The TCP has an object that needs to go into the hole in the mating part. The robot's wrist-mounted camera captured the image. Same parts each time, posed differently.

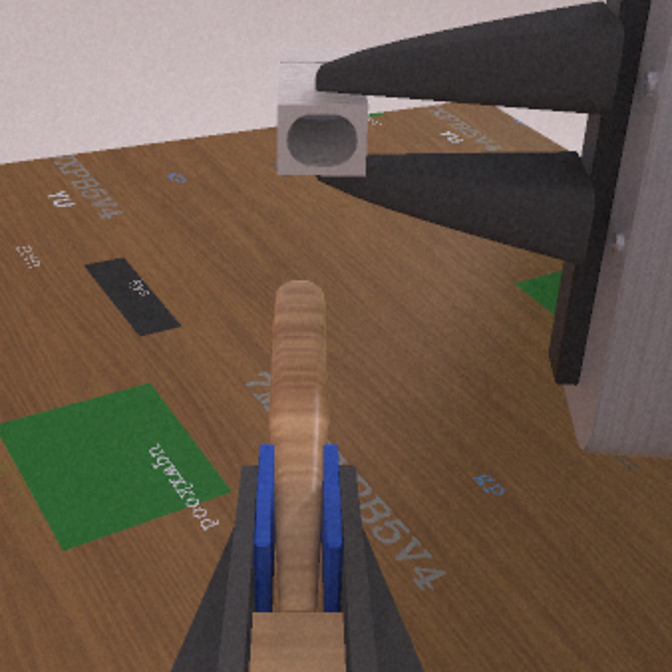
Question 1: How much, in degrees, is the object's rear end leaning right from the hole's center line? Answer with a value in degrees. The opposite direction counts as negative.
0

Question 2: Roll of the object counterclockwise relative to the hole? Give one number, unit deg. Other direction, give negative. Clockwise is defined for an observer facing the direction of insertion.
0
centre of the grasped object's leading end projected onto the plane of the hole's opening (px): (300, 236)

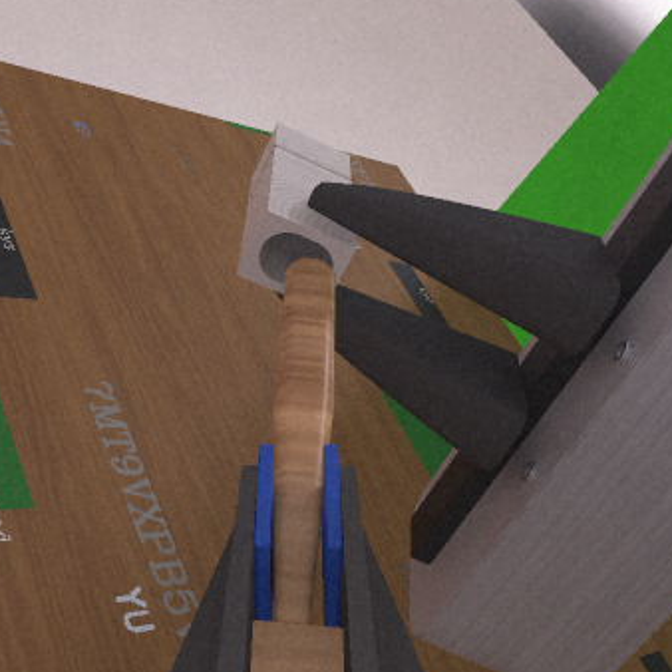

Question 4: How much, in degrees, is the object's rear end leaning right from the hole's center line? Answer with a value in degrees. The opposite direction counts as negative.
-1

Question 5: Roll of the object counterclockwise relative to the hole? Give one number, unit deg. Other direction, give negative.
19
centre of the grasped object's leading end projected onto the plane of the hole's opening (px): (311, 264)

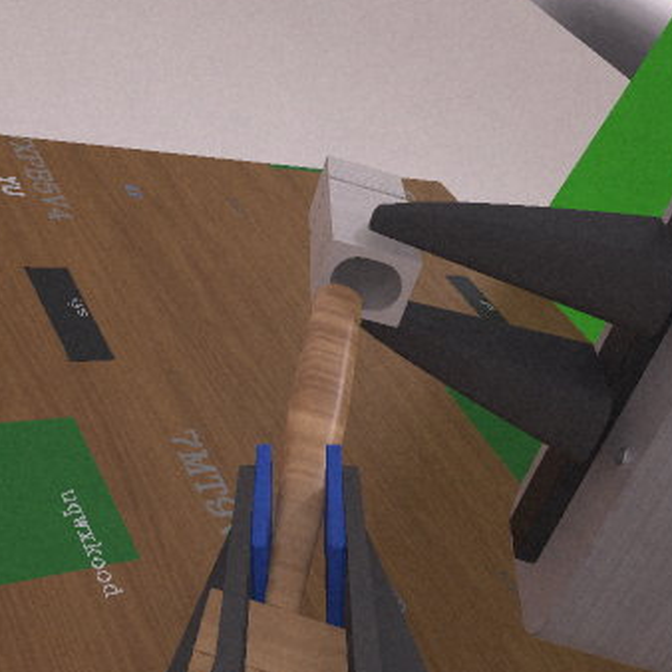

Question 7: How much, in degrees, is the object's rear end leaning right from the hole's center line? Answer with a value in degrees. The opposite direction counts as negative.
-6

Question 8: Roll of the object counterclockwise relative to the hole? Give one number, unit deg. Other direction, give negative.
-1
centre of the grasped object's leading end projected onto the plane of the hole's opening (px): (339, 284)

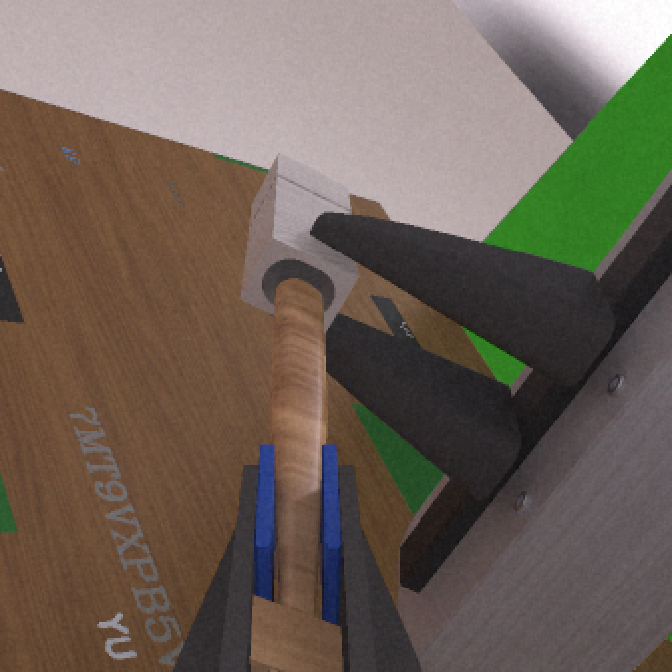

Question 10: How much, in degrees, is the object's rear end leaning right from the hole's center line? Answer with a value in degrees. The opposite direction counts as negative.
0

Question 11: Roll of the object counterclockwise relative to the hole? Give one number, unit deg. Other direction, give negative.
0
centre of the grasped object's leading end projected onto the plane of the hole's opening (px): (299, 288)

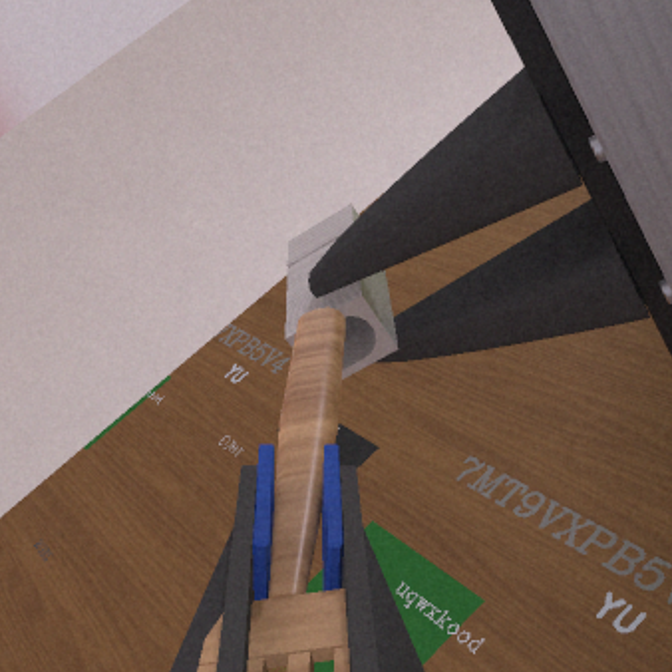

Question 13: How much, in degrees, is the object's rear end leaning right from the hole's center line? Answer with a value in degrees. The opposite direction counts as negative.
-4

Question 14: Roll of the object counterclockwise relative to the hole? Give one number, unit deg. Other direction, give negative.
-20
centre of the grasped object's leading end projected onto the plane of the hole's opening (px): (322, 305)

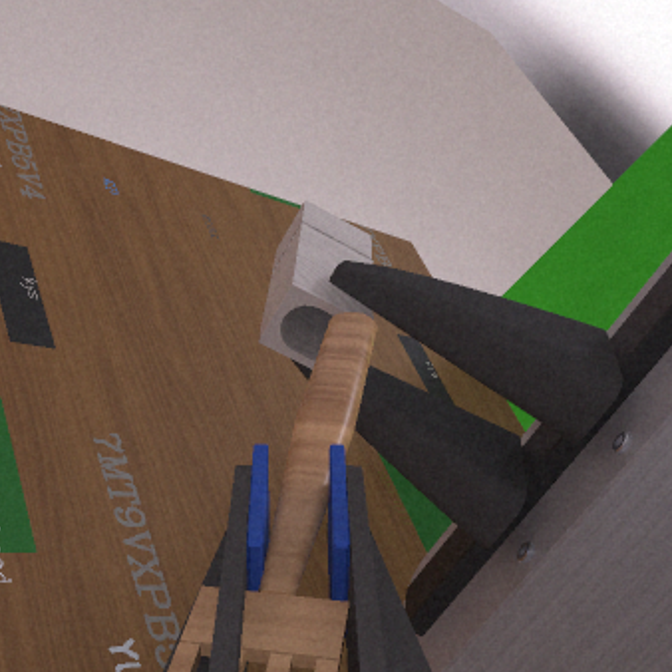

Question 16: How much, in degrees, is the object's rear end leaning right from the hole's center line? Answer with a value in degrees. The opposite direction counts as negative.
-6

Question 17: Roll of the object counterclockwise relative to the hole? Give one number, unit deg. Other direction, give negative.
28
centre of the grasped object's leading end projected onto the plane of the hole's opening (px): (354, 316)

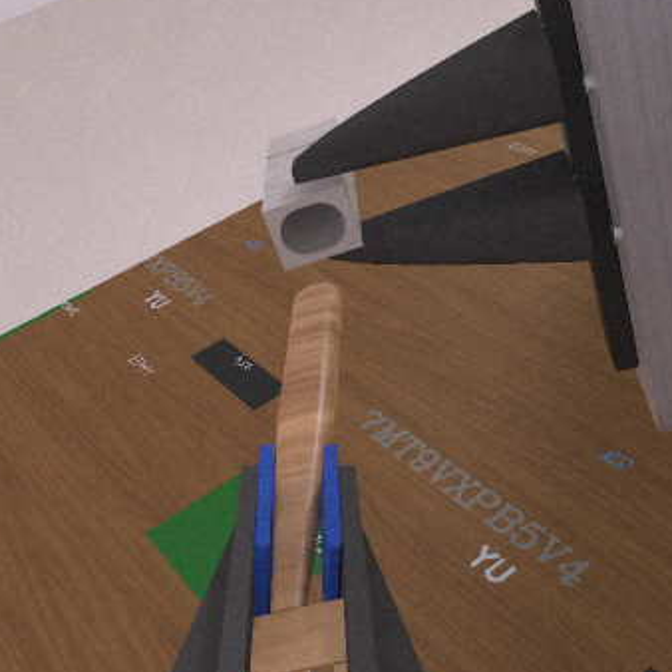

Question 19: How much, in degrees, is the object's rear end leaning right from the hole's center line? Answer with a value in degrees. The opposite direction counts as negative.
-3

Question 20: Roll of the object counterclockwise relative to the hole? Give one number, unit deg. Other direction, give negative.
0
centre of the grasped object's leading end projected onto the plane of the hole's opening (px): (316, 235)

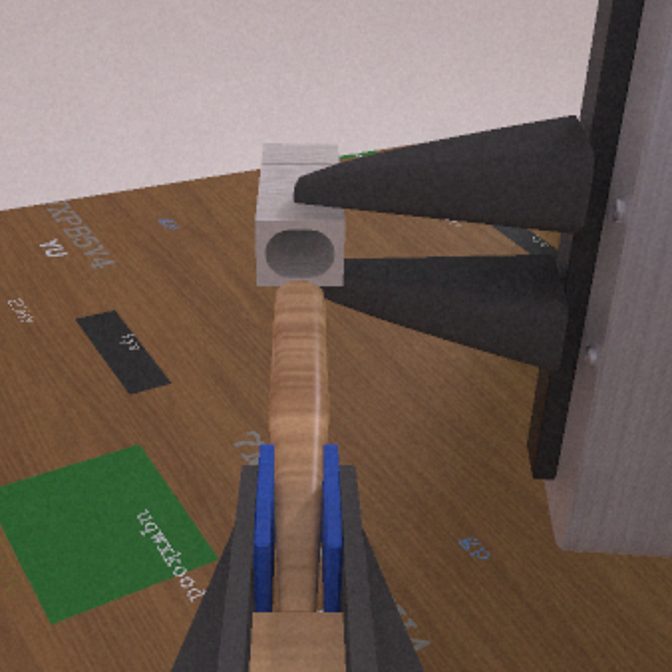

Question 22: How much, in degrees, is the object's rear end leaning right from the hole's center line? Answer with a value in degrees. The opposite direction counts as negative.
0

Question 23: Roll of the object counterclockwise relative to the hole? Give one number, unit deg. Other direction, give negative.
0
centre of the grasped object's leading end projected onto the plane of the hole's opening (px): (300, 254)
